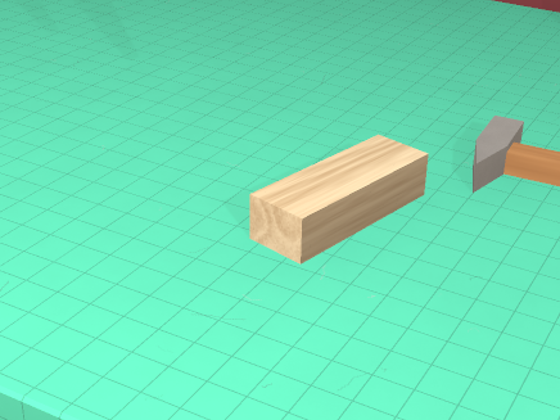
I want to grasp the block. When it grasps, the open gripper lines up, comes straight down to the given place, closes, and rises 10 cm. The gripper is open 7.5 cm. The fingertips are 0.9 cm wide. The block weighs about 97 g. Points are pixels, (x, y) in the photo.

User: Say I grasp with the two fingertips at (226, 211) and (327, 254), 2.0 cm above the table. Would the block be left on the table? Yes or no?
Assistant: Yes
